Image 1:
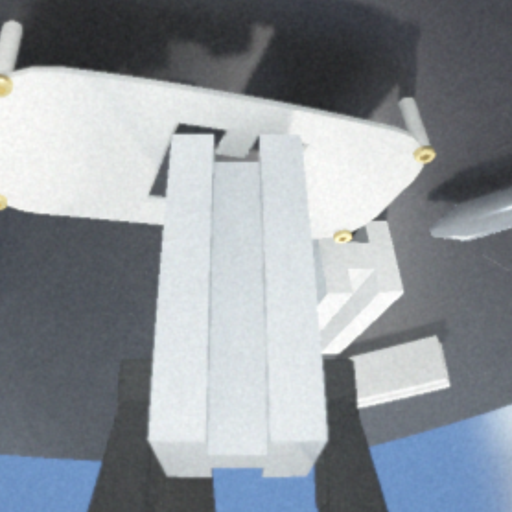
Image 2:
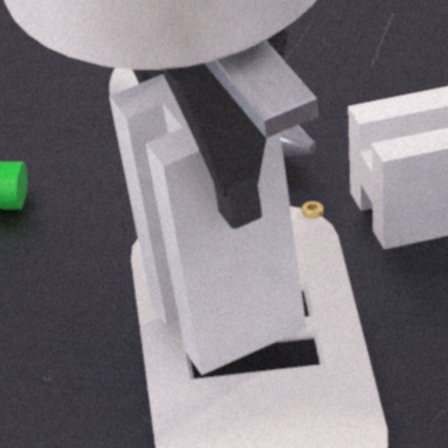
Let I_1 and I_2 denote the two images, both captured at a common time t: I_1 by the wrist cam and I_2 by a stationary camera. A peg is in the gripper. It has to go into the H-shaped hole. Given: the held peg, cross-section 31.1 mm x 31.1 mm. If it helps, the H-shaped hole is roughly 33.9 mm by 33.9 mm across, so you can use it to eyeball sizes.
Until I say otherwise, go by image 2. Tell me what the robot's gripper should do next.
Tilt the peg's tail end 4° right and 8° farther from the camera, pivoting on its tip. Roll it 20° clockwise, as seen from its tail end. Shift the peg 5.6 mm right and 1.3 mm closer to the camera. Then slide it straight in.
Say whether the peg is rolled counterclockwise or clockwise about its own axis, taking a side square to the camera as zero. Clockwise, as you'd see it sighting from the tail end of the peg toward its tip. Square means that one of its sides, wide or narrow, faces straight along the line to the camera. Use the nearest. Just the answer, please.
counterclockwise
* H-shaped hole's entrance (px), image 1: (222, 173)
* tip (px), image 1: (236, 176)
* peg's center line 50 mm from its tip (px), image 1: (237, 354)
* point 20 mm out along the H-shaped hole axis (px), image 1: (228, 237)
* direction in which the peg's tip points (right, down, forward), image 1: [0.00, -0.83, 0.56]
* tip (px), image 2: (228, 315)
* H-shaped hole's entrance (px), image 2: (249, 330)
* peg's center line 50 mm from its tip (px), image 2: (204, 178)
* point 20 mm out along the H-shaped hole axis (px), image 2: (246, 271)
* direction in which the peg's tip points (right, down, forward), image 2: [0.08, 0.69, 0.72]
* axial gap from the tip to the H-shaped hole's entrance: 4.5 mm
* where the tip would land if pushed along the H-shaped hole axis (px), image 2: (229, 328)
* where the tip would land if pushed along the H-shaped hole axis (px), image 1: (234, 162)
